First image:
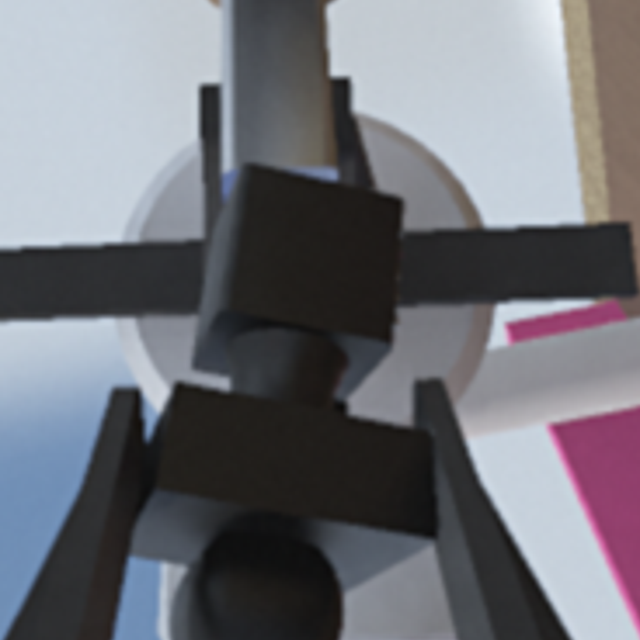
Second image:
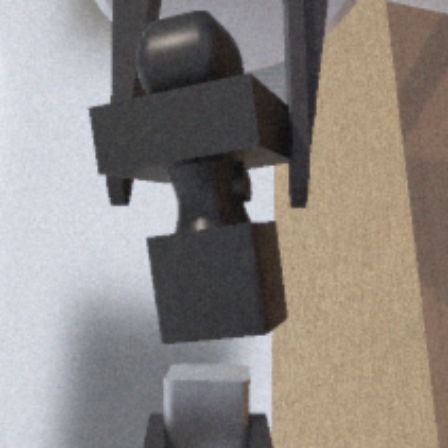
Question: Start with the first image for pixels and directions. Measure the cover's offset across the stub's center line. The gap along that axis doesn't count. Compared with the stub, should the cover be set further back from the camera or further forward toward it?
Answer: Further back
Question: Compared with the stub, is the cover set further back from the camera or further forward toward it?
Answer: Further forward
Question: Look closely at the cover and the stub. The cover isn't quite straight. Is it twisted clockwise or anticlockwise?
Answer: clockwise
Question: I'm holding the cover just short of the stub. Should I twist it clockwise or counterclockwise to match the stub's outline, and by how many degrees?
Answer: Counterclockwise, 14 degrees.
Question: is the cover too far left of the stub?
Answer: no
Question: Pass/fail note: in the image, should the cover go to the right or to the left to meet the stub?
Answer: To the left
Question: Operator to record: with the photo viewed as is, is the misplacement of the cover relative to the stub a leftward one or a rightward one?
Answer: Rightward
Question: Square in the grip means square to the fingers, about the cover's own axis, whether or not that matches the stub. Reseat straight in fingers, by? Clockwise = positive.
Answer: -14°
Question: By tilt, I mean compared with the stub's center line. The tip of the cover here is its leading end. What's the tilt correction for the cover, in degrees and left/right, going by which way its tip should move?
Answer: 8° left
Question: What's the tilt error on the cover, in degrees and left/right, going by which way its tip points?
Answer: 8° right
